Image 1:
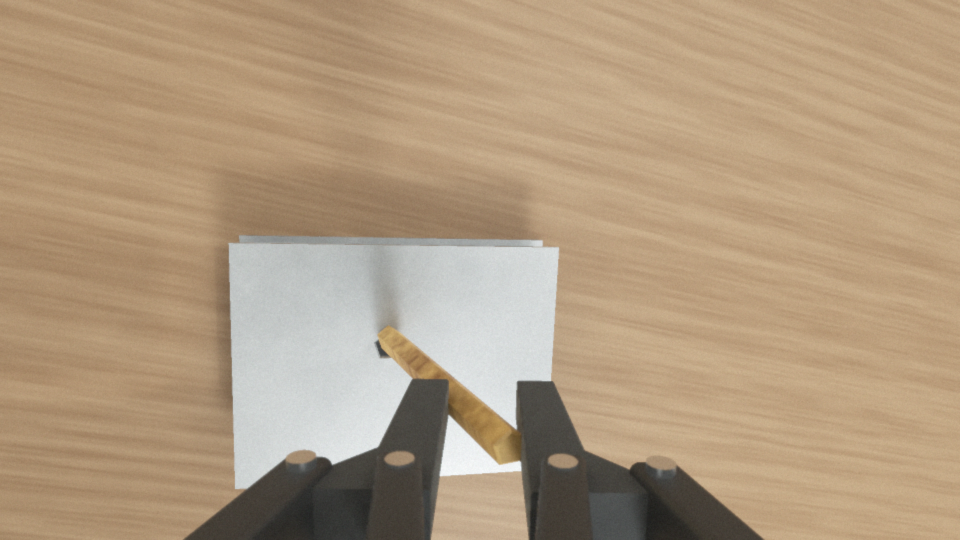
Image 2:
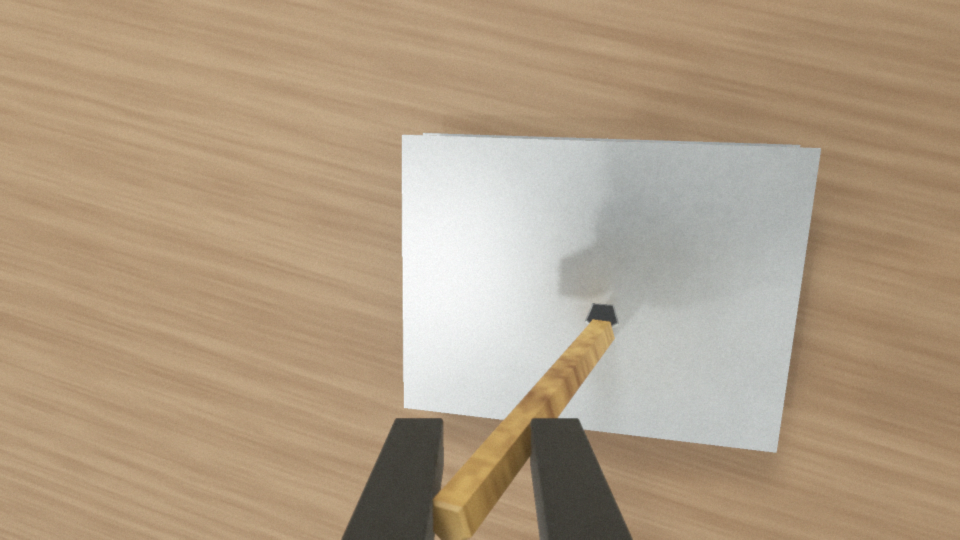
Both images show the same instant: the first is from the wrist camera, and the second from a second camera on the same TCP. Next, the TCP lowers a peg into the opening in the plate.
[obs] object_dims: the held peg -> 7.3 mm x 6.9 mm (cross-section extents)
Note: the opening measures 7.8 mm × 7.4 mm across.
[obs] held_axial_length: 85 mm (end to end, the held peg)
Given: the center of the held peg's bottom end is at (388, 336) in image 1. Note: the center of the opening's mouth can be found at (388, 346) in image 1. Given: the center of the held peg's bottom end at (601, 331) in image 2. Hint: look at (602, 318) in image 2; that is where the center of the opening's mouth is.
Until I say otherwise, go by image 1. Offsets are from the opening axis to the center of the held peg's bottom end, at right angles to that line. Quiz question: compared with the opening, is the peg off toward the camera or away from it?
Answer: Toward it
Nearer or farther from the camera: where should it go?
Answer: farther
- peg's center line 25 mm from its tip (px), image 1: (413, 359)
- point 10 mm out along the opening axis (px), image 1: (390, 356)
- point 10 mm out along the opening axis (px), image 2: (600, 330)
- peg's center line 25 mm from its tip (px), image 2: (573, 367)
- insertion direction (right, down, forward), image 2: [0.21, -0.23, 0.95]
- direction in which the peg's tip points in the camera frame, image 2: [0.41, -0.23, 0.88]
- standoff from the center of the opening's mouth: 0.8 mm
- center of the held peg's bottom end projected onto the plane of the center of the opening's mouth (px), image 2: (601, 330)
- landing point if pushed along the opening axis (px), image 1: (388, 336)
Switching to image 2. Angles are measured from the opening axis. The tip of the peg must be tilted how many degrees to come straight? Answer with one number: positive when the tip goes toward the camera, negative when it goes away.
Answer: -2°
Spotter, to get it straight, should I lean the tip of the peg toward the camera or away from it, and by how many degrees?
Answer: Away from the camera, 2°
